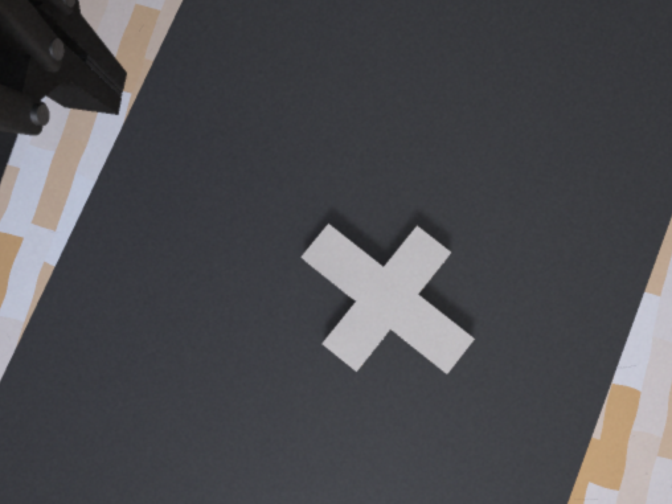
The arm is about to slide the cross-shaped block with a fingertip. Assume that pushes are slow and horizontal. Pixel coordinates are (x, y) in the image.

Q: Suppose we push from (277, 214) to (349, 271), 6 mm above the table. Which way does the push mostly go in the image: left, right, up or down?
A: right

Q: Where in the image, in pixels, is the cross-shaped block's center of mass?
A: (387, 298)

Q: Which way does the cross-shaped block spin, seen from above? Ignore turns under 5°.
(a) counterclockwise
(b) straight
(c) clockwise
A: b
